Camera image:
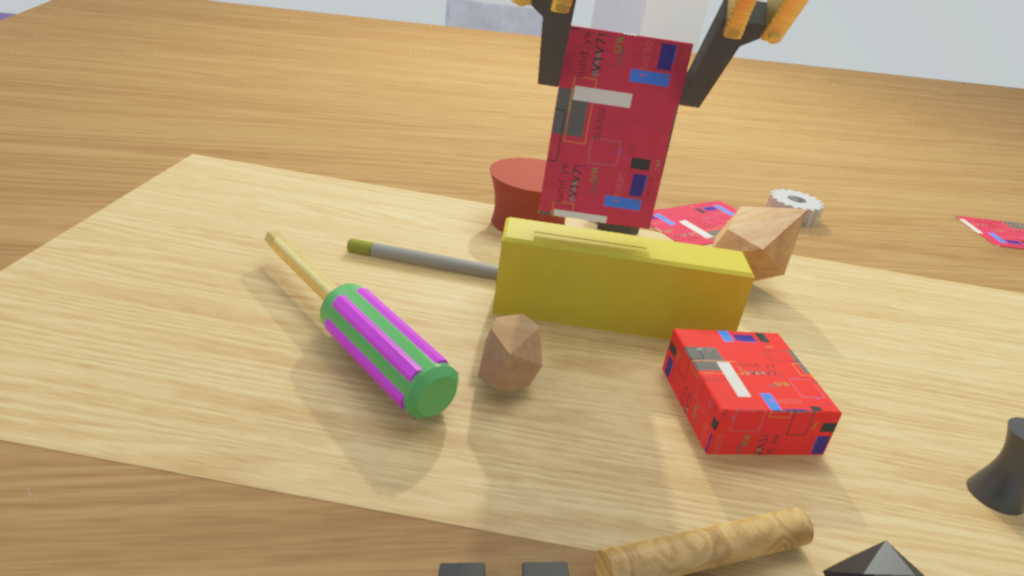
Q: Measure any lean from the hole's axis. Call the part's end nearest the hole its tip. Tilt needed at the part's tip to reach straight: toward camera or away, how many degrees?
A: Away, 3°

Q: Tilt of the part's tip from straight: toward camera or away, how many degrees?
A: Toward, 3°

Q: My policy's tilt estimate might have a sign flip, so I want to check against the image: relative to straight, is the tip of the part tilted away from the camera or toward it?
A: The tip is tilted toward the camera.

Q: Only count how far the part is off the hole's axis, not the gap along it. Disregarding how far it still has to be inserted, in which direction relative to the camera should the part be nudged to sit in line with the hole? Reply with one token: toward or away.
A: toward
